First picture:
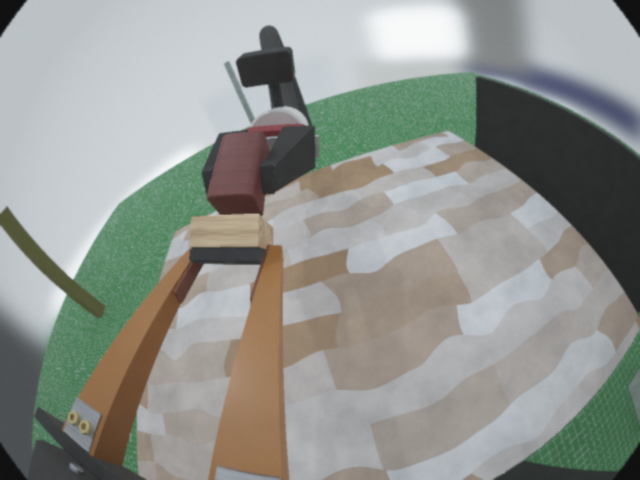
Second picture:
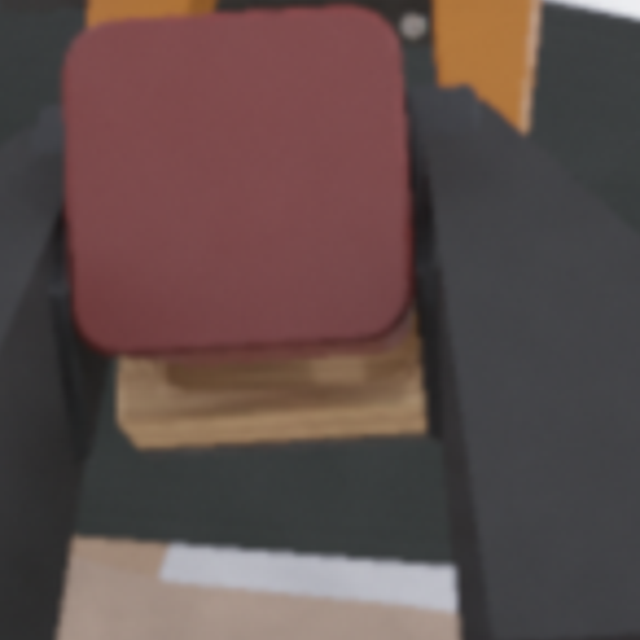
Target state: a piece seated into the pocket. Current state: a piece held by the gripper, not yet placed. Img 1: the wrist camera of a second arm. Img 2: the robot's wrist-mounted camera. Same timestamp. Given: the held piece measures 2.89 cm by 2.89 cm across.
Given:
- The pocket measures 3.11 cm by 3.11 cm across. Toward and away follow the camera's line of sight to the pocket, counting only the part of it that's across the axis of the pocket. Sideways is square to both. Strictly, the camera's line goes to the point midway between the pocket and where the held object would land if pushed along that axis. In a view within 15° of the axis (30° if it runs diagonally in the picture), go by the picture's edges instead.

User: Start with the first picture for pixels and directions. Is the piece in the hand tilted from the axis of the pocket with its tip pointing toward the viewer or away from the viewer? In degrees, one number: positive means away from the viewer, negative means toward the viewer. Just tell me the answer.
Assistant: -11

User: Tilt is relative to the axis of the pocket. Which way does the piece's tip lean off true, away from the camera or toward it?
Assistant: Toward

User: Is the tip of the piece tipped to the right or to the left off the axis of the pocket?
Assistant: left

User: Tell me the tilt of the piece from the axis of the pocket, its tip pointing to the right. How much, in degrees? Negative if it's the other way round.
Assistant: -5

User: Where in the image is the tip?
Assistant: (235, 207)

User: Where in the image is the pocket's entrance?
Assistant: (235, 222)

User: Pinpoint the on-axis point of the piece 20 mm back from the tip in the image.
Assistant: (240, 179)

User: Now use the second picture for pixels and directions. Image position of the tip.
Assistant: (280, 231)

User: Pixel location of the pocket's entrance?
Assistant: (280, 253)

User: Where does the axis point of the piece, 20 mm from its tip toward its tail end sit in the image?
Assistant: (265, 212)

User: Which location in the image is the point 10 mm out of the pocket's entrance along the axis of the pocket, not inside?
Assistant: (274, 227)

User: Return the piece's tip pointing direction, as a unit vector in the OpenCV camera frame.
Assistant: [-0.02, 0.16, 0.99]

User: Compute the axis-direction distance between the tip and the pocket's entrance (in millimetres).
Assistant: 9 mm

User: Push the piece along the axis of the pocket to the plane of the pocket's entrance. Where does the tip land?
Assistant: (285, 254)

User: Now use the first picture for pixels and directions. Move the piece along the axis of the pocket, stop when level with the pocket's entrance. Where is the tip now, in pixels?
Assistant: (234, 222)

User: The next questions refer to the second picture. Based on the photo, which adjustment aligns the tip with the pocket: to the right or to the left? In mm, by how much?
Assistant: left, 1 mm

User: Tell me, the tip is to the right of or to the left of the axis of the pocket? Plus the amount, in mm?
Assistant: right, 1 mm
